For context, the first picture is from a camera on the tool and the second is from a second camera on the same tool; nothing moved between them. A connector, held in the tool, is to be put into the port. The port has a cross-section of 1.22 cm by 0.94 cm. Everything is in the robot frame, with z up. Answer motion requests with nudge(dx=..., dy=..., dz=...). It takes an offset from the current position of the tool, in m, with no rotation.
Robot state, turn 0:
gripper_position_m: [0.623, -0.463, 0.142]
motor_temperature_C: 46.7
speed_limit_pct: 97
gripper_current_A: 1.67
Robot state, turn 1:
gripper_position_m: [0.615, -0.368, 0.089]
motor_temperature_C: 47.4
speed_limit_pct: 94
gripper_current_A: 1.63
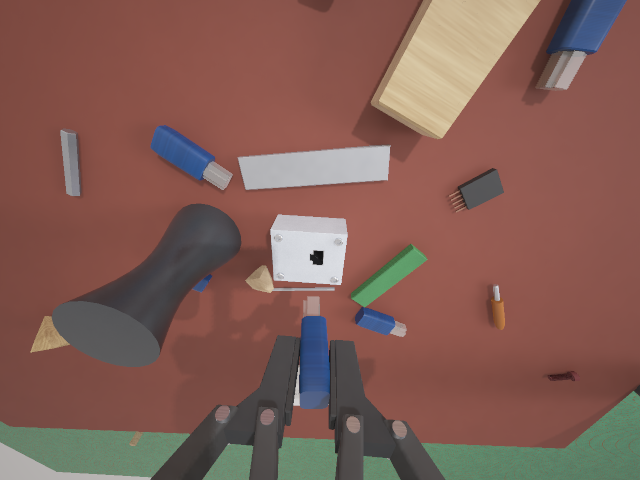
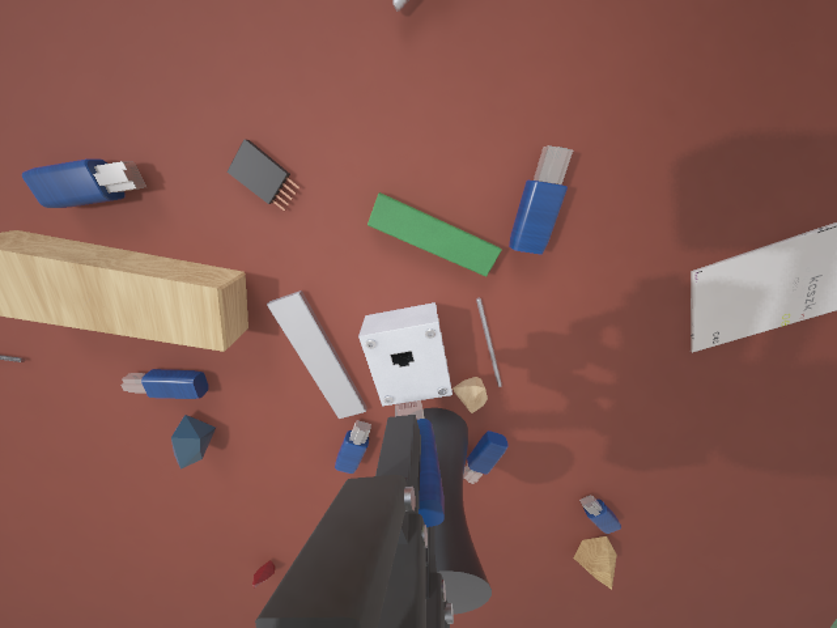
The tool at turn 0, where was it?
[0.623, -0.463, 0.142]

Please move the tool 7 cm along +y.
nudge(dx=0.000, dy=0.070, dz=0.000)
